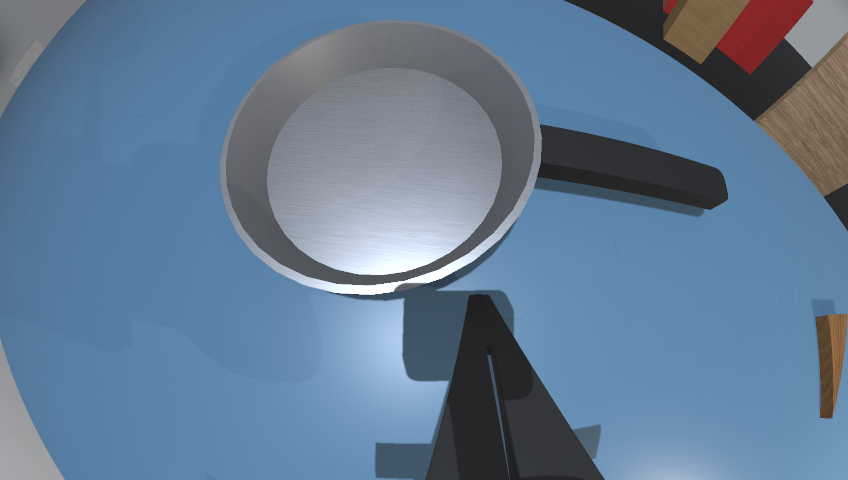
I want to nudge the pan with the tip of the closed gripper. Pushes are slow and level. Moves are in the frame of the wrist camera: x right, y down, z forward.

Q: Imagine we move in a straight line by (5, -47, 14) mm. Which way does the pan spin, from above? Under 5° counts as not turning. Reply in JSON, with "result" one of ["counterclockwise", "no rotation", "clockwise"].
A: {"result": "counterclockwise"}

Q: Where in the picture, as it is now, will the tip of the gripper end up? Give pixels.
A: (484, 196)

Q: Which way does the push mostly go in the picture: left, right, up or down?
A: up

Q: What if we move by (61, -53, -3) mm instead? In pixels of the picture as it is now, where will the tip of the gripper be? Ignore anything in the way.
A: (600, 183)
